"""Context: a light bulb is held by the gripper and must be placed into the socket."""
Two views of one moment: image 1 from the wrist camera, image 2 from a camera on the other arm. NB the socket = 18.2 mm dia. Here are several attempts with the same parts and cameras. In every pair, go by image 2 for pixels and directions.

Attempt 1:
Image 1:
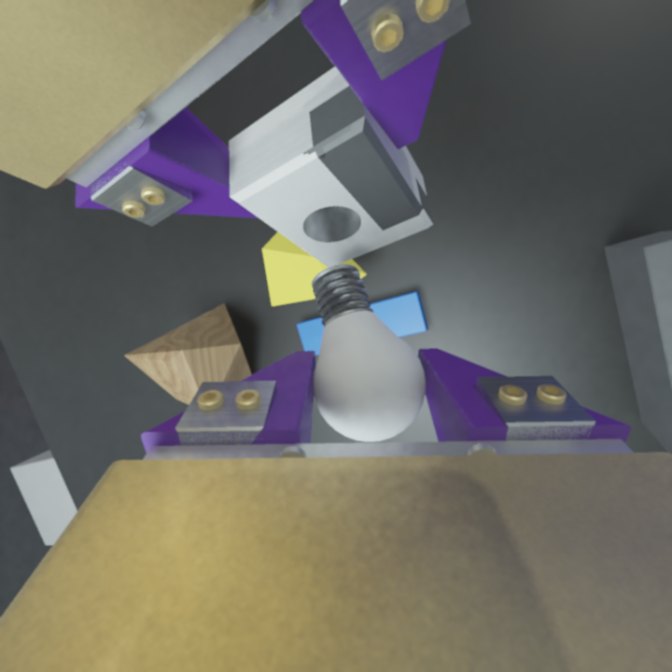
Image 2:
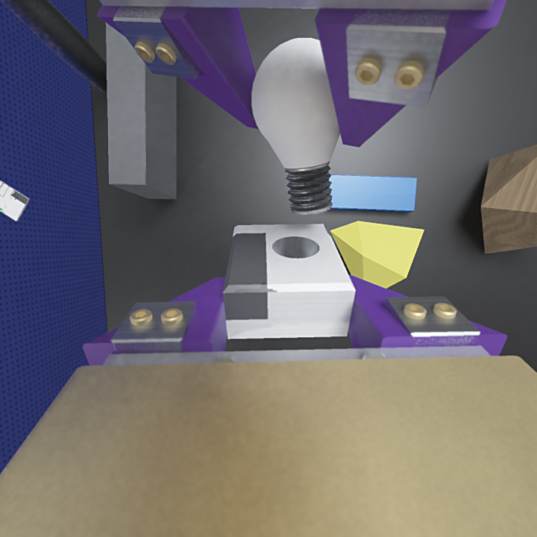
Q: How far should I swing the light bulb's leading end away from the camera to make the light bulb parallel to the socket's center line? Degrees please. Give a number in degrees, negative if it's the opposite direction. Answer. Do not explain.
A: 3
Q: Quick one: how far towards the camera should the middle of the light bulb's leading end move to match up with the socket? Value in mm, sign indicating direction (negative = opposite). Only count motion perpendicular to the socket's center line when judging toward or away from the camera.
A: 11.0
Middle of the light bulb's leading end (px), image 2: [311, 208]
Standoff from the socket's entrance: 11.4 mm

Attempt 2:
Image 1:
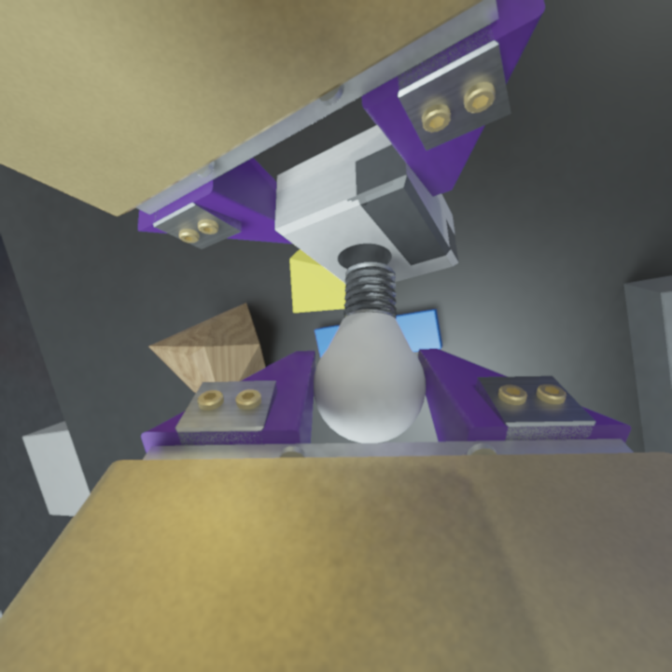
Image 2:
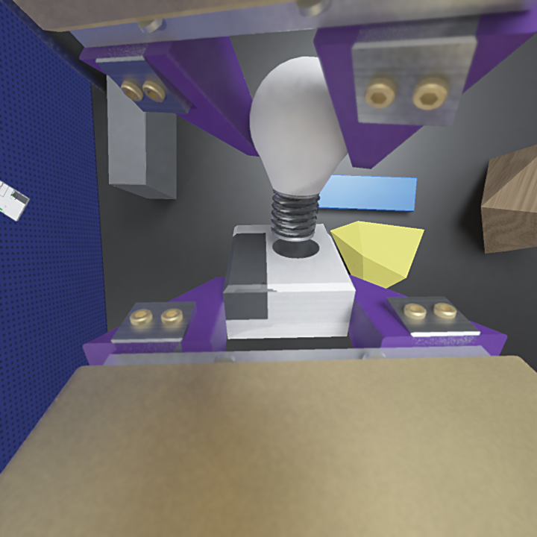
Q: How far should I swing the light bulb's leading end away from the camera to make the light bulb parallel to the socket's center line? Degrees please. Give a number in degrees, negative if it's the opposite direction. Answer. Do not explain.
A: 0
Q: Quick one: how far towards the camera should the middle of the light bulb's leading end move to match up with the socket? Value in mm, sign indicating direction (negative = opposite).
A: 0.9
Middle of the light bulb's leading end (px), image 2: [292, 232]
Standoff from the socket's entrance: 5.6 mm

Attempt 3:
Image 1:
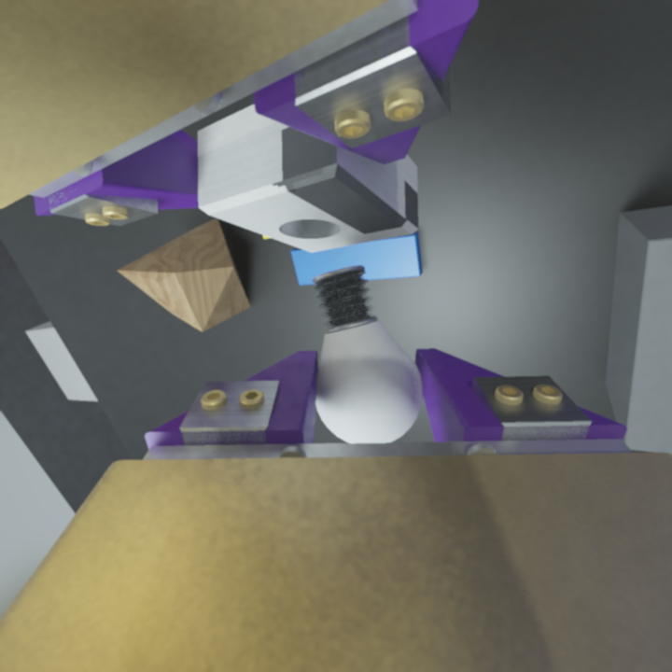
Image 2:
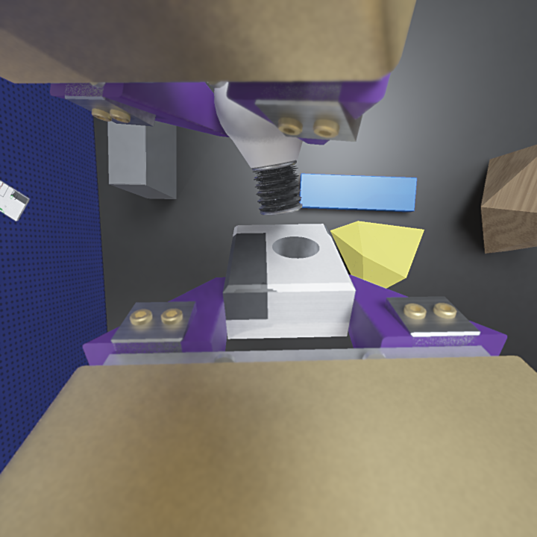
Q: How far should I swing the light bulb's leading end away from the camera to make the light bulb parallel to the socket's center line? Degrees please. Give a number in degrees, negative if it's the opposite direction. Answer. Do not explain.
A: 10
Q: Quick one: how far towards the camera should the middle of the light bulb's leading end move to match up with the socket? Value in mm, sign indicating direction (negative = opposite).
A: 6.1
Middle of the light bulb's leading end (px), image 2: [281, 210]
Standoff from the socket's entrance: 12.1 mm

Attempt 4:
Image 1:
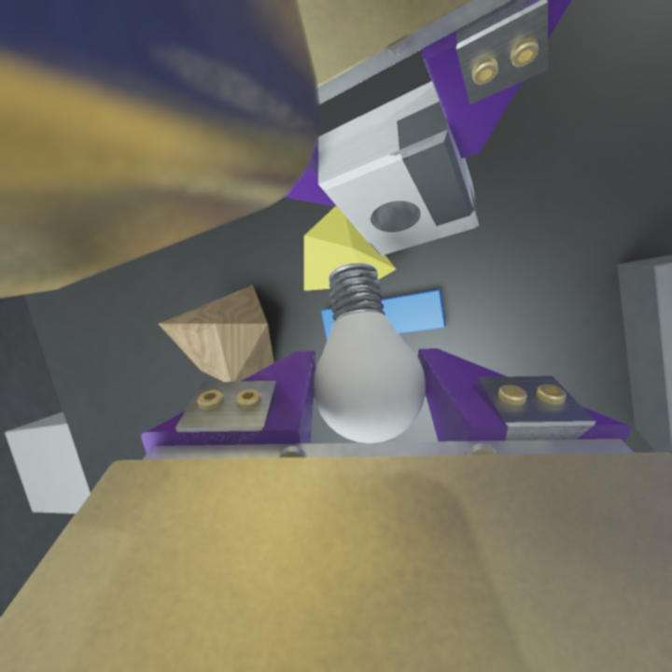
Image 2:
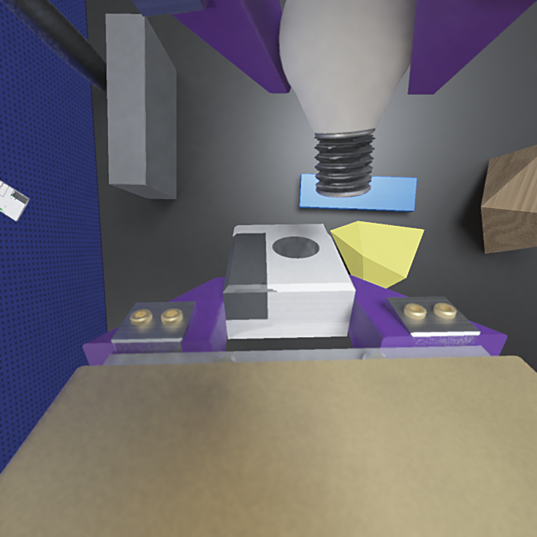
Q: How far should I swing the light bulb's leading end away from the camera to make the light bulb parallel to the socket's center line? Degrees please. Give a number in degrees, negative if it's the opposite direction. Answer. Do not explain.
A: 2
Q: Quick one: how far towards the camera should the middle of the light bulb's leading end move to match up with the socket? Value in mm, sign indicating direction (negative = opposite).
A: -9.1
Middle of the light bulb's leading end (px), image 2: [342, 190]
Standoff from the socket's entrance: 25.2 mm

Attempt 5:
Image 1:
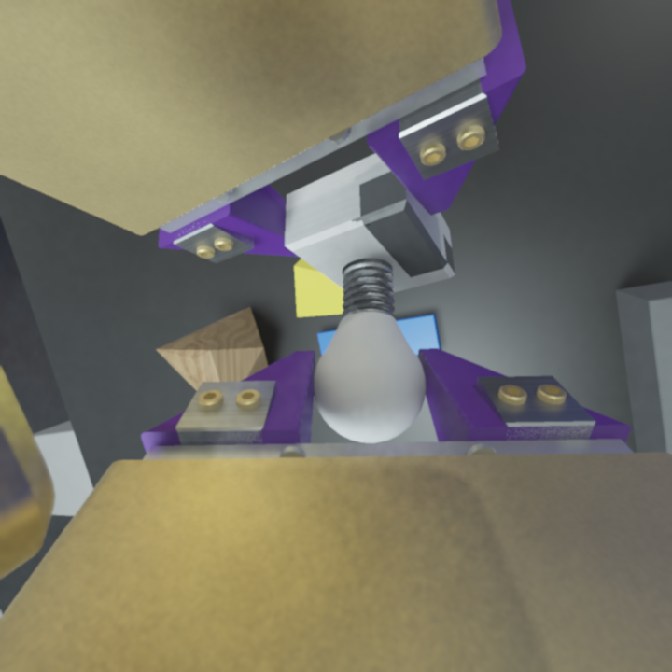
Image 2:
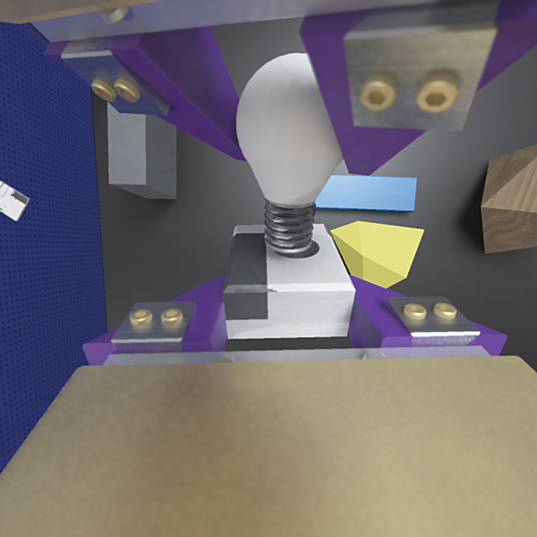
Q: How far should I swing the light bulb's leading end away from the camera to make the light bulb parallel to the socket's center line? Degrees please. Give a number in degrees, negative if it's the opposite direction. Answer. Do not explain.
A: -1
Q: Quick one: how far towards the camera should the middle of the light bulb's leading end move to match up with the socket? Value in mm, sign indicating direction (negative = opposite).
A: -7.9
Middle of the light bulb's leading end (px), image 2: [287, 242]
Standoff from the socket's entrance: 5.8 mm
